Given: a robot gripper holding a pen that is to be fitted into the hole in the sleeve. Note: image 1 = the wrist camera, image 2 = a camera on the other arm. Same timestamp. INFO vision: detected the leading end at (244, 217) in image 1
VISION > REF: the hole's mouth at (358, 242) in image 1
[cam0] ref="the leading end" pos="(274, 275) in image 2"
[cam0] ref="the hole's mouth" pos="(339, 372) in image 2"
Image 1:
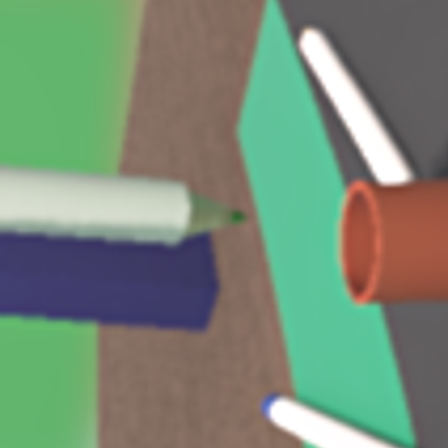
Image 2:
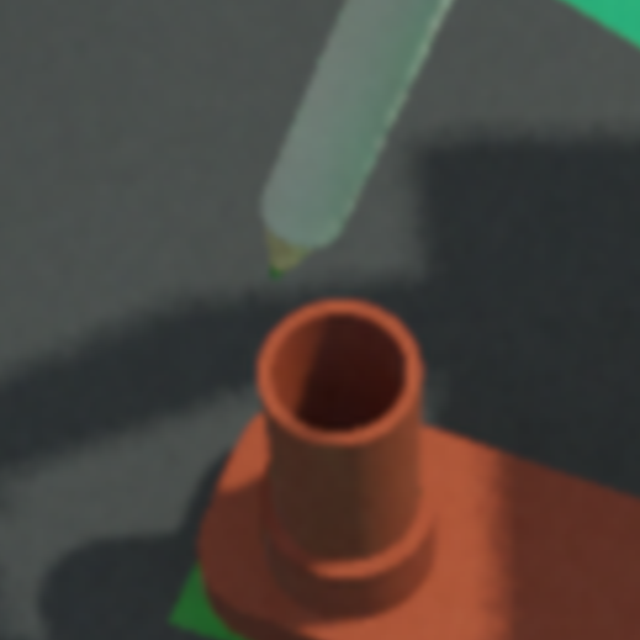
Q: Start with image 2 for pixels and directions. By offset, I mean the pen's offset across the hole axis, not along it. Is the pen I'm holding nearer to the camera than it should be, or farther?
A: It's farther than it should be.
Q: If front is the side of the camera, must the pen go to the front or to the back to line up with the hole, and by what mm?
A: To the front, 4 mm.
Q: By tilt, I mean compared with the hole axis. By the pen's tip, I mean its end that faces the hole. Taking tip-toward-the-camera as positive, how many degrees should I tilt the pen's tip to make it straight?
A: -4.4 degrees
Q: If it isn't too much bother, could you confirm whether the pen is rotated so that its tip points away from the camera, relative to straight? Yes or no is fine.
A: No
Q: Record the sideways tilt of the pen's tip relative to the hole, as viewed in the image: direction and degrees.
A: Left, 17.6°
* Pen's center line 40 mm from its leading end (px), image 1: (8, 198)
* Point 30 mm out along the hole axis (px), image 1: (174, 245)
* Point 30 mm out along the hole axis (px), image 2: (331, 247)
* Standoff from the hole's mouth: 0.017 m
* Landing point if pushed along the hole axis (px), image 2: (281, 346)
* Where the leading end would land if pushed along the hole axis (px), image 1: (345, 216)
